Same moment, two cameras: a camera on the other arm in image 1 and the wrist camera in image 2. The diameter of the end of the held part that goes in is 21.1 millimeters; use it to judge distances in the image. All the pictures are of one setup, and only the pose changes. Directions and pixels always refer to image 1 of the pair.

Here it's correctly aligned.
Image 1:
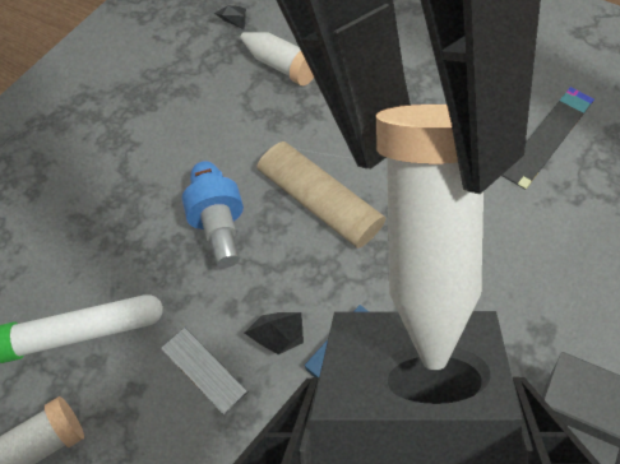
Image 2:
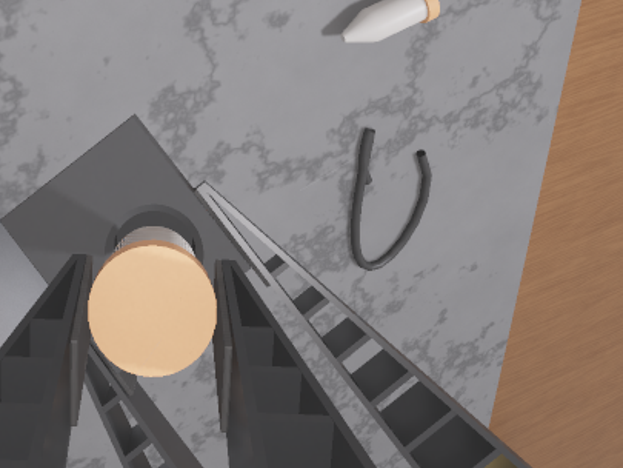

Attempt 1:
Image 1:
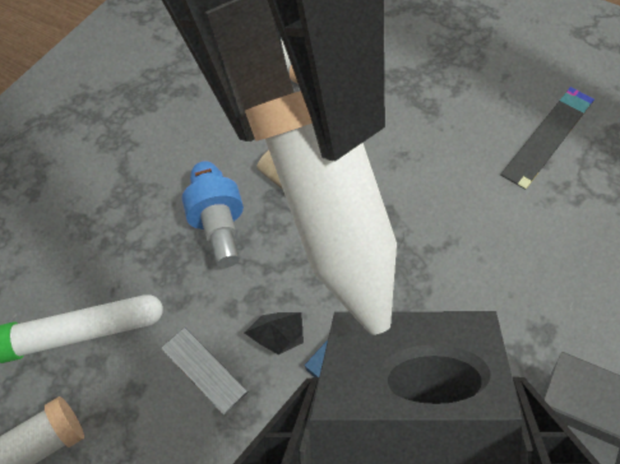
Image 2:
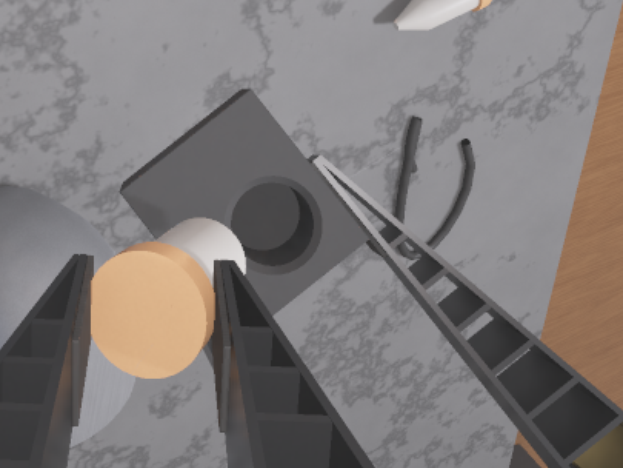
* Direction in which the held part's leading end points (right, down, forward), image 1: [0.31, 0.94, 0.14]

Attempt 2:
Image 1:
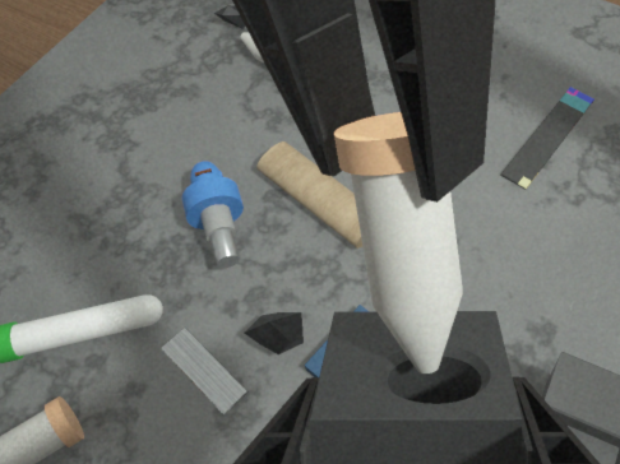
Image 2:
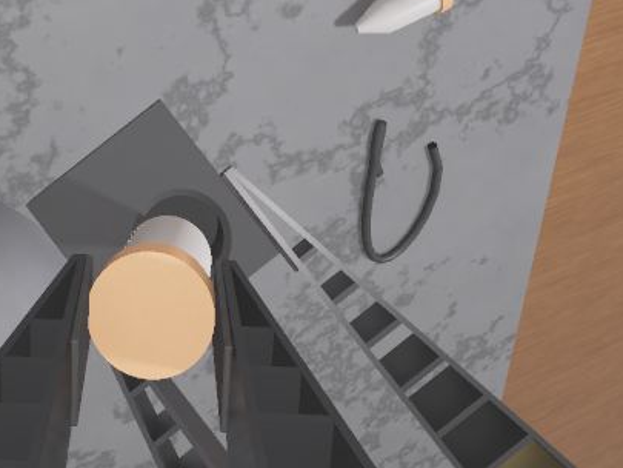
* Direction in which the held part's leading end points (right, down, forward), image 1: [0.13, 0.95, 0.29]

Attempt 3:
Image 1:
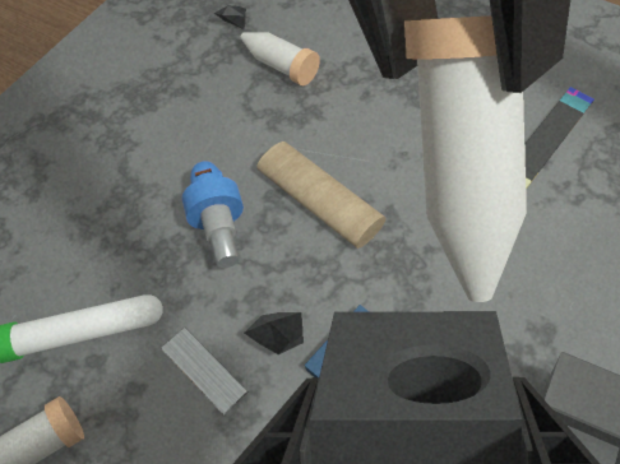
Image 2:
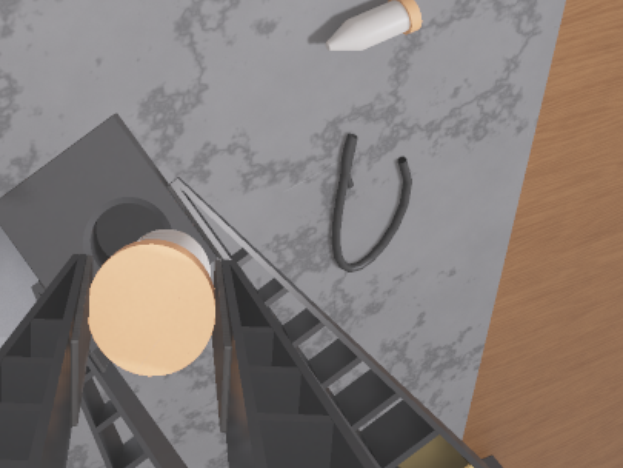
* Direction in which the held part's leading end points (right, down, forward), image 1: [0.06, 0.97, 0.22]

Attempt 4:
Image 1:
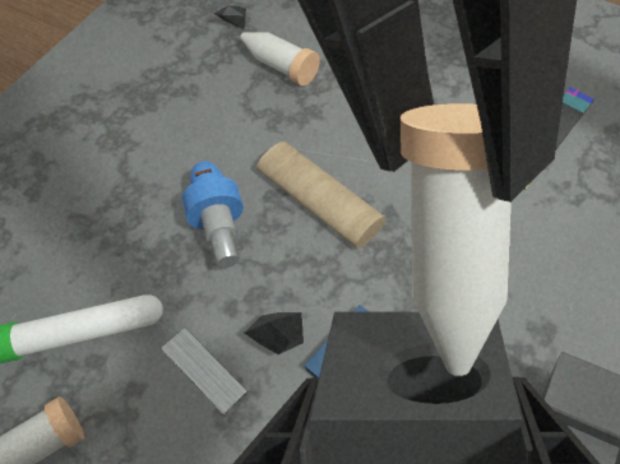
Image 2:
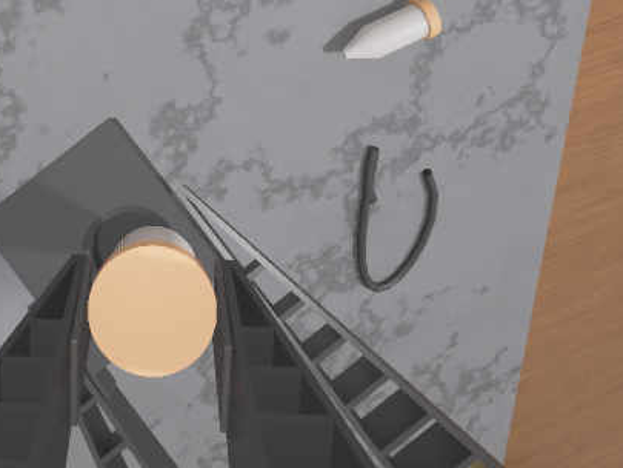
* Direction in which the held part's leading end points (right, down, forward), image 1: [0.01, 0.95, 0.33]
